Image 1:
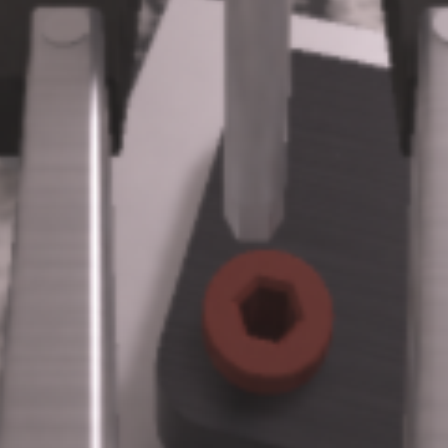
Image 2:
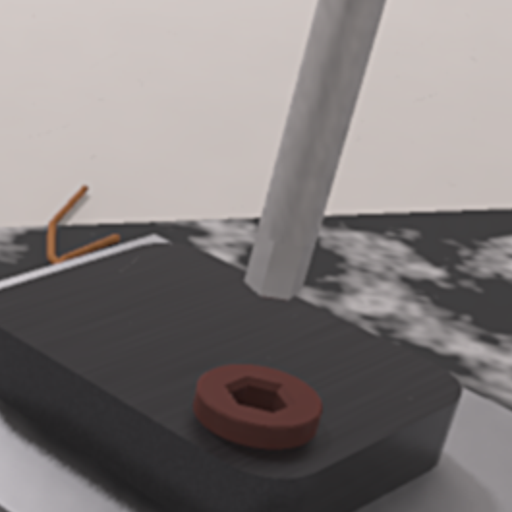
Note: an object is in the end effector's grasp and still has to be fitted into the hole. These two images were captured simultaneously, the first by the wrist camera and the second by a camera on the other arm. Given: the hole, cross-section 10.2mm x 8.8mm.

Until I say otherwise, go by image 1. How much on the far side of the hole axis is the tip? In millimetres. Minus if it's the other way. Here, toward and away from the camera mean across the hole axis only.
1
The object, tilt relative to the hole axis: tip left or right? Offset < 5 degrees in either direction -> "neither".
neither
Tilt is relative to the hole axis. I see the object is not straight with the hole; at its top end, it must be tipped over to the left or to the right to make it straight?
It must be tipped to the right.
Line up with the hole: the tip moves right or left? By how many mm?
Right, 3 mm
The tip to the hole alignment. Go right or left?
Right
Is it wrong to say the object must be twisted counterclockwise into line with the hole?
Yes
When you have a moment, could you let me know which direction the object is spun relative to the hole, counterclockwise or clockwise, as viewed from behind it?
Counterclockwise
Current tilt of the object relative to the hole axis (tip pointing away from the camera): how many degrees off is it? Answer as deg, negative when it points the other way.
3
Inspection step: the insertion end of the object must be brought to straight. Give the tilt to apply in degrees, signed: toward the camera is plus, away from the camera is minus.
3°
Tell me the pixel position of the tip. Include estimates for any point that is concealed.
(253, 218)
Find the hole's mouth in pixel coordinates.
(268, 309)
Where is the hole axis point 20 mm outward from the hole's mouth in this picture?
(275, 229)
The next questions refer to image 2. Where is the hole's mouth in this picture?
(260, 394)
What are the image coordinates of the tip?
(272, 288)
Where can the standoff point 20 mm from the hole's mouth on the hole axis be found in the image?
(286, 288)
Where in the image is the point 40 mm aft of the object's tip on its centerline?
(339, 45)
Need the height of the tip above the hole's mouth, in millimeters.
21 mm
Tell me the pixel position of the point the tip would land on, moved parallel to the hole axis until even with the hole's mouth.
(245, 398)
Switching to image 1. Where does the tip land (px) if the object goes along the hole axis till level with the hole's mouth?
(247, 302)
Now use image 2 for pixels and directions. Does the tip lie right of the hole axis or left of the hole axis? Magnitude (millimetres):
Left, 2 mm
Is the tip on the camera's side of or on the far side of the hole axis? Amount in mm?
Camera's side, 3 mm
